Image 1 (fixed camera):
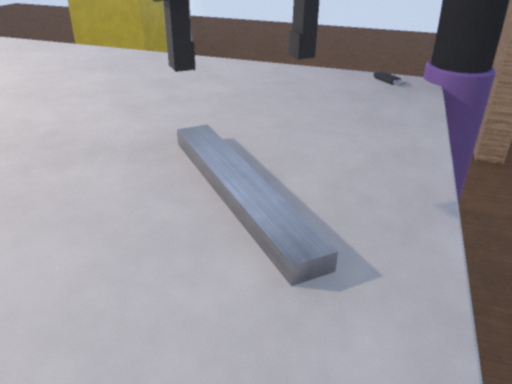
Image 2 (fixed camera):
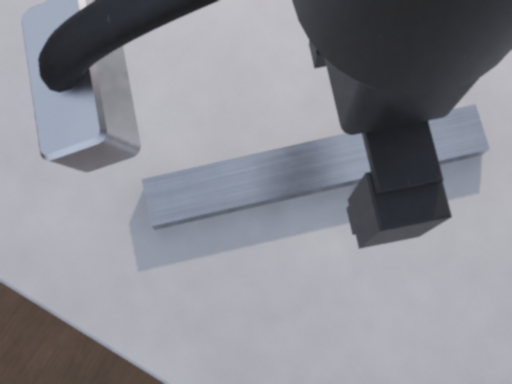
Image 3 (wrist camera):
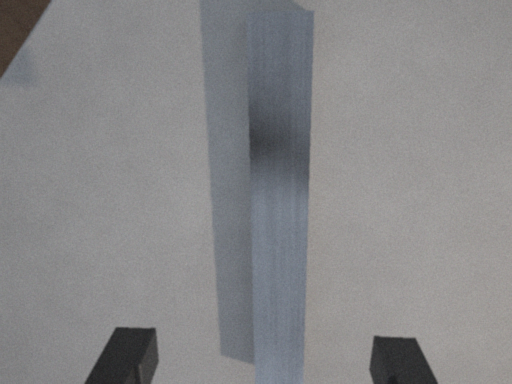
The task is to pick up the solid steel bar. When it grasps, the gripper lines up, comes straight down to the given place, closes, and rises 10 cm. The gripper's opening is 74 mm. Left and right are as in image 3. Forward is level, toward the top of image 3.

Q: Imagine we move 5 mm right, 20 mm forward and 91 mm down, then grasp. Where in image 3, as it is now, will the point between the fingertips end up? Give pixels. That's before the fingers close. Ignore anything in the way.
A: (276, 200)

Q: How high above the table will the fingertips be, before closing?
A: 9 mm

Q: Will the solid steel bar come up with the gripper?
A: Yes

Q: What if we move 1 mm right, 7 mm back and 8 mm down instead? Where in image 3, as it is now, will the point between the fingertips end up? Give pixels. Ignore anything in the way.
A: (265, 347)

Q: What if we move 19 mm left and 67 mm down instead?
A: (228, 253)

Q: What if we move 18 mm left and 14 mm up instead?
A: (205, 377)

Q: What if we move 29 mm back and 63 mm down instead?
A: (265, 306)
